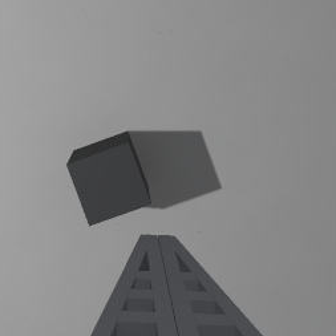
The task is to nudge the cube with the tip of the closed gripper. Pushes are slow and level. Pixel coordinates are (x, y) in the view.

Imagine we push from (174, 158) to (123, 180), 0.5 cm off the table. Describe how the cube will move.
It slides, and turns clockwise by about 30° (seen from above).

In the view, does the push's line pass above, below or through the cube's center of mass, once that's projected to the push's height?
Below it

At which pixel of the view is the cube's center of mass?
(109, 175)

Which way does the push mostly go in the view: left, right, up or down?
left
